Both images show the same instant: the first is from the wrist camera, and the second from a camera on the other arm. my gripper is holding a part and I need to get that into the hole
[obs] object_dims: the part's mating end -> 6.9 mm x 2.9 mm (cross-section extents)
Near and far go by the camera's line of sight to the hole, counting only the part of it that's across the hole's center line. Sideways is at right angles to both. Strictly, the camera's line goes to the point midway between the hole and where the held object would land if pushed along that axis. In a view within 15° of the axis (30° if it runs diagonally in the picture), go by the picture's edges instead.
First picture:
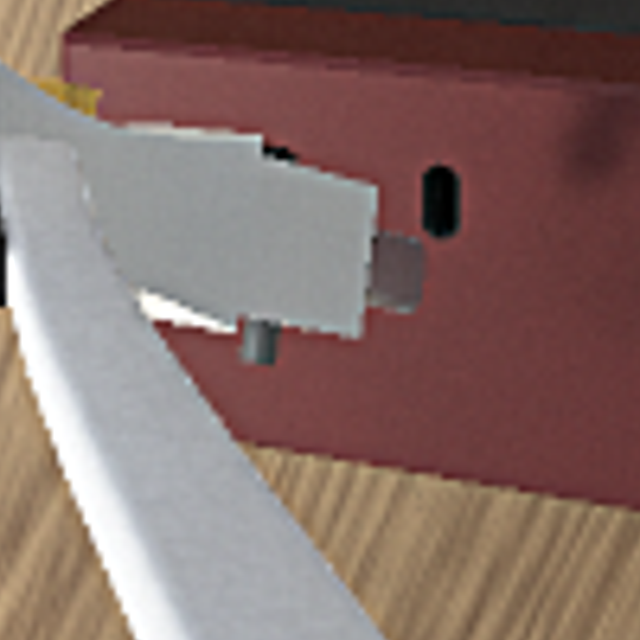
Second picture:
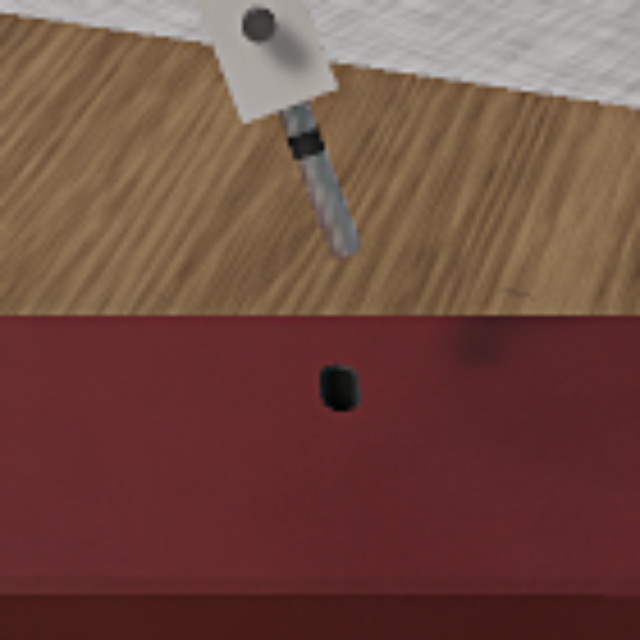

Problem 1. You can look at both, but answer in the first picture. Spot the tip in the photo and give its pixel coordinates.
(410,275)
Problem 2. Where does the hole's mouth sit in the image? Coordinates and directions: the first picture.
(441,202)
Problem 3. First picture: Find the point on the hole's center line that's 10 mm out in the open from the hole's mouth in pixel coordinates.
(423,234)
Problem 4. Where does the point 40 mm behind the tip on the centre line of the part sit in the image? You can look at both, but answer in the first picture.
(153,216)
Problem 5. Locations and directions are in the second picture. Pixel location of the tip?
(347,249)
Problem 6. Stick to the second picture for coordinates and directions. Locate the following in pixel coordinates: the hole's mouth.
(340,387)
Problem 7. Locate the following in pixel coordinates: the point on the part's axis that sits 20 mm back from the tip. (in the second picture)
(269,46)
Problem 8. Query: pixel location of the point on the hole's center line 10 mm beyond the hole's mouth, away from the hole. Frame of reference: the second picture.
(343,299)
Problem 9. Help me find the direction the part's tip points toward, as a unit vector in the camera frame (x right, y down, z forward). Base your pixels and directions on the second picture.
[0.36, 0.93, 0.08]
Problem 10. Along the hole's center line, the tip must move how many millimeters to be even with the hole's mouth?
16.5 mm
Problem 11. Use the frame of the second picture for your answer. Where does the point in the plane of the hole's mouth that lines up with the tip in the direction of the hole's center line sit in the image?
(341,398)
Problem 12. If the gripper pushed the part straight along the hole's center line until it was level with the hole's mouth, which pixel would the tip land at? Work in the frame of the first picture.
(440,220)
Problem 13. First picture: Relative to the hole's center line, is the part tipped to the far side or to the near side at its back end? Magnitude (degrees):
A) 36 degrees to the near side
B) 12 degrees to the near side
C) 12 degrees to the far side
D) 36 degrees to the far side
B
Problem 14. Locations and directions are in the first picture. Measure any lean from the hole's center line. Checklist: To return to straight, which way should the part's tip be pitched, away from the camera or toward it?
The tip should be pitched 12° toward the camera.
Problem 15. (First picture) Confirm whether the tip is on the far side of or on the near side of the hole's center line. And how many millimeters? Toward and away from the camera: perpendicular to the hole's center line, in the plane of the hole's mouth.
far side, 1.6 mm
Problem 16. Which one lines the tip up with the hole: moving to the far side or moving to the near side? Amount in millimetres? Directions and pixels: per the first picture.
near side, 1.6 mm
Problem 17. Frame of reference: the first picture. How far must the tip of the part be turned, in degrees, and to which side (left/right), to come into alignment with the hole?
28 degrees, left
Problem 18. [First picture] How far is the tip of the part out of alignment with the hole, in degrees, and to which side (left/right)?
28 degrees, right
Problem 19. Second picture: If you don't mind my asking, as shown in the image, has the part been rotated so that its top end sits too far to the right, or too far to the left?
Its top end sits 23° too far to the left.
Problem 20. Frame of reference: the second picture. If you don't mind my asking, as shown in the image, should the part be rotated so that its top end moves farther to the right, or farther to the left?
Its top end should move 23° farther to the right.
